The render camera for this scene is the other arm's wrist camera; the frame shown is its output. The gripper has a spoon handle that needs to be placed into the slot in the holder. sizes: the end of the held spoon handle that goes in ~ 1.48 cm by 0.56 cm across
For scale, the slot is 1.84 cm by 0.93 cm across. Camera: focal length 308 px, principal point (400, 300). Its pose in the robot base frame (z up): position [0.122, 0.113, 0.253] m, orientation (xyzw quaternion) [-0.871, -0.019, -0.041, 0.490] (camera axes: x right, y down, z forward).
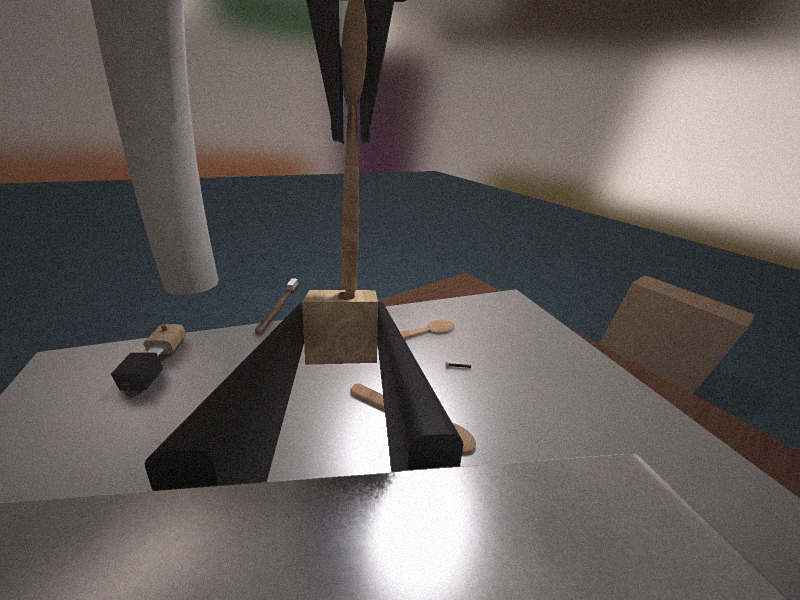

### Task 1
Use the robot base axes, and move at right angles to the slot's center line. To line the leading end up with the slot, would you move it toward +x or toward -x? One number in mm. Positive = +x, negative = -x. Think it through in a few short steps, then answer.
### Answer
Move to the right ≈ -1.6 mm, along [0.99, 0.14, 0.01]
Move further from the camera ≈ -3.8 mm, along [-0.13, 0.95, -0.28]
x: -1.6 × 0.99 + -3.8 × -0.13 = -1.1 mm
So: -1.1
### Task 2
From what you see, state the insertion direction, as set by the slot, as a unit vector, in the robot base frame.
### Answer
[0.05, -0.27, -0.96]
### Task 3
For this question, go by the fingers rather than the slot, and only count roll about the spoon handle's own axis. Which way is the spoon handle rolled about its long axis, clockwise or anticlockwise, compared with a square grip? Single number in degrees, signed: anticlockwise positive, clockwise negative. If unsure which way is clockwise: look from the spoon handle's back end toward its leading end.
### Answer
+28
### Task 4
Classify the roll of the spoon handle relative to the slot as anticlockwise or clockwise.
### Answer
Anticlockwise
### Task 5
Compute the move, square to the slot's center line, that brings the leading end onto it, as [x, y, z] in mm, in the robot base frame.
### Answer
[-1.1, -3.8, 1.0]
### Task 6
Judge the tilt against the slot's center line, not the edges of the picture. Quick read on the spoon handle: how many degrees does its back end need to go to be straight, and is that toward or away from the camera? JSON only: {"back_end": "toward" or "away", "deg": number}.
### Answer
{"back_end": "away", "deg": 8}
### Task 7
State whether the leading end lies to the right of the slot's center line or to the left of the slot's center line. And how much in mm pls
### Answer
Right, 1.6 mm
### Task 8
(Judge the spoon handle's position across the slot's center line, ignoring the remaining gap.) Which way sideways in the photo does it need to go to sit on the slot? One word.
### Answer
left
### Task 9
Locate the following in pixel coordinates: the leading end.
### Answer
(349, 291)
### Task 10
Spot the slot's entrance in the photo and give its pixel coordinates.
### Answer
(346, 295)
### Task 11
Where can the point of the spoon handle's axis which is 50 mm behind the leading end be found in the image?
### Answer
(350, 202)
